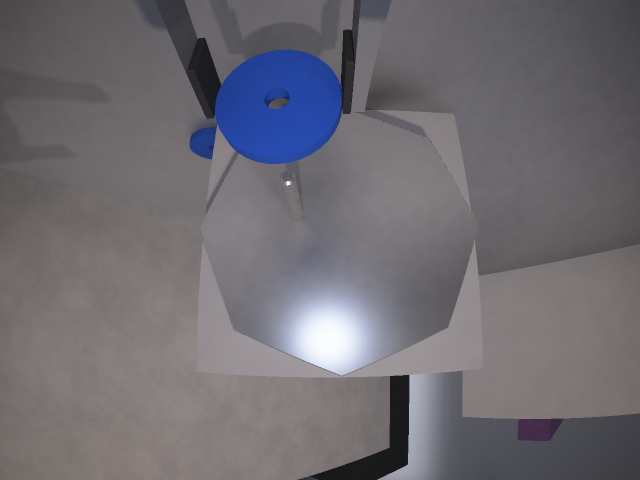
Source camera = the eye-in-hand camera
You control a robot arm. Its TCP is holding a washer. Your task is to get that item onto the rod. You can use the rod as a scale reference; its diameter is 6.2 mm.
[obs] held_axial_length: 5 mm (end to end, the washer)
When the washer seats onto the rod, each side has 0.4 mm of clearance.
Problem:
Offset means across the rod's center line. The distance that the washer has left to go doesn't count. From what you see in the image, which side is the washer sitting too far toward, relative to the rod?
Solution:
The right

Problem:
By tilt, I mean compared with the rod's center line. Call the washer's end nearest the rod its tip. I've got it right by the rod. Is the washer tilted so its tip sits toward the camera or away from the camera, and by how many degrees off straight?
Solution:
Tip away from the camera, 5°

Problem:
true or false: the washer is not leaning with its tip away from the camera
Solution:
false

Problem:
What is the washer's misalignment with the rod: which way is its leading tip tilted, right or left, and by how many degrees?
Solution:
Right, 3 degrees

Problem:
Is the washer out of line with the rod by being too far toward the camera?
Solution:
No

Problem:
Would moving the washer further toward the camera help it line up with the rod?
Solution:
Yes
